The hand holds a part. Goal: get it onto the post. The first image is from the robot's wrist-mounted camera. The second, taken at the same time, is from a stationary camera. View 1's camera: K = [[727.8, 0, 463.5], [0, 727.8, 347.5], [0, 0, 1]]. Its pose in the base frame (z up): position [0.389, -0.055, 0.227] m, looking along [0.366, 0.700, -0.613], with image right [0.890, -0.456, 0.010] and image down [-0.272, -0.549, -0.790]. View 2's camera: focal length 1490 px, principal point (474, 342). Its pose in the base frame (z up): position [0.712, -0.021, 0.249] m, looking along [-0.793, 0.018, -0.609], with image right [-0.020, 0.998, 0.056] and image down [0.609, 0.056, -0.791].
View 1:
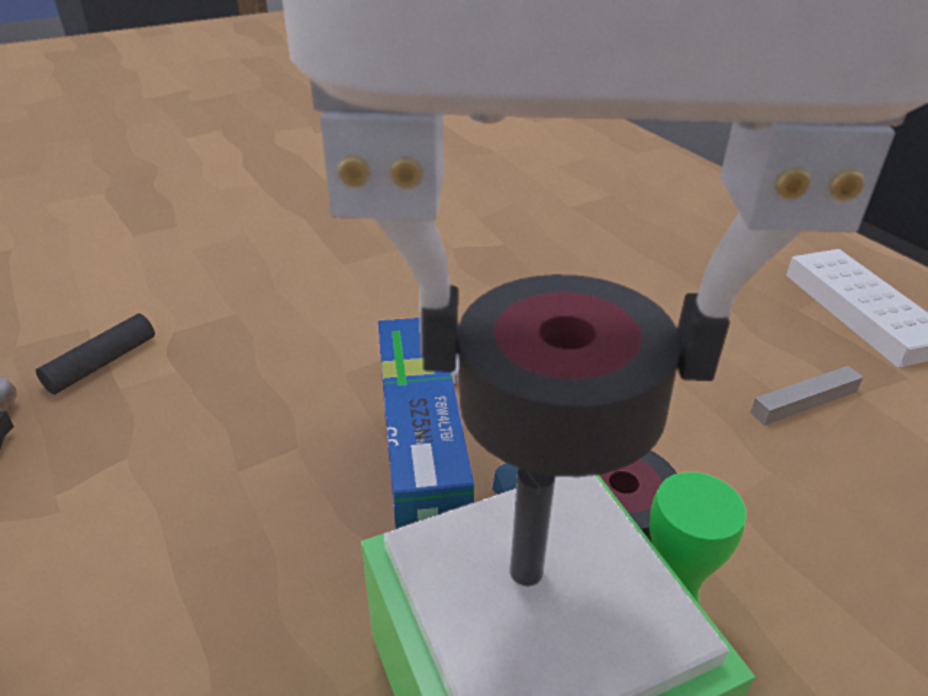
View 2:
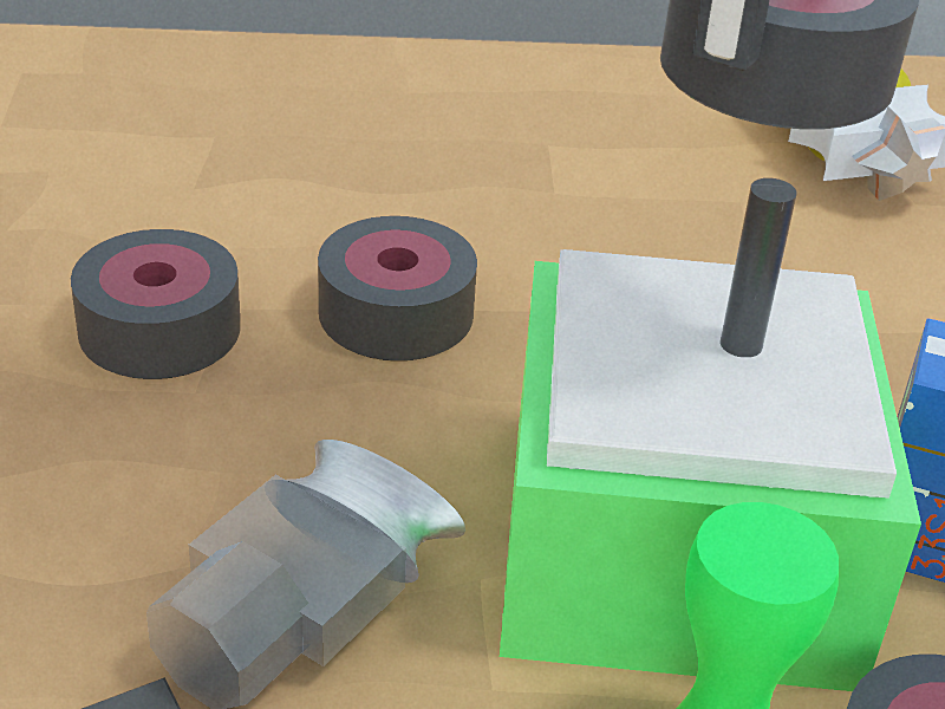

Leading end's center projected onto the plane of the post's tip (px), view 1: (551, 484)
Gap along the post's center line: 25.4 mm
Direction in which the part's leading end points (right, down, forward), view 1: [0.02, 0.79, 0.61]

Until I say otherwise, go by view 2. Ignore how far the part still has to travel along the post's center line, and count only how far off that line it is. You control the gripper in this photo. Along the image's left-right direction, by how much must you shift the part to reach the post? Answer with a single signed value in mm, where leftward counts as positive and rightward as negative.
-4.0 mm
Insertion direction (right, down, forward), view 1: [-0.01, 0.79, 0.61]
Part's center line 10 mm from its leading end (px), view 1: (564, 367)

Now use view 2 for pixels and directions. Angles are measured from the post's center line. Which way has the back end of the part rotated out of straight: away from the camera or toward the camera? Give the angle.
Away from the camera, 2°

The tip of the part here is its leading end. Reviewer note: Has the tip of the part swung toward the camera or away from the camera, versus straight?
The tip has swung 2° toward the camera.
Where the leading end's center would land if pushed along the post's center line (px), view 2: (752, 192)
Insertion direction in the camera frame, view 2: [-0.06, 0.79, 0.61]
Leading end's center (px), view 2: (775, 75)
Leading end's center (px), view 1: (561, 403)
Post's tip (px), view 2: (773, 189)
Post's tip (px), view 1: (536, 473)
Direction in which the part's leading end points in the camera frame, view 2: [-0.08, 0.81, 0.59]
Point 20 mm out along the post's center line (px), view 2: (792, 99)
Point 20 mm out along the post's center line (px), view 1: (543, 411)
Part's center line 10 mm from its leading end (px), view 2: (786, 25)

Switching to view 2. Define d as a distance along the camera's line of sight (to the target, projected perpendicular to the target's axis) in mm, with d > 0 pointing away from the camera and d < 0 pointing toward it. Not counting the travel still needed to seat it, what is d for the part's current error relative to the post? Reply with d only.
-2.4

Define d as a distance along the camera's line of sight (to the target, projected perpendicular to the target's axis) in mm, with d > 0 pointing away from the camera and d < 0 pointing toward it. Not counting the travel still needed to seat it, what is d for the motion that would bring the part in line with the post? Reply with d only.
2.4

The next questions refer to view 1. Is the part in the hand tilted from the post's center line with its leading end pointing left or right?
Right

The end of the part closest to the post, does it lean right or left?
It leans right.

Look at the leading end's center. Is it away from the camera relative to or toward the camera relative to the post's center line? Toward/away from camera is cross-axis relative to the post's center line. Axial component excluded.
Toward
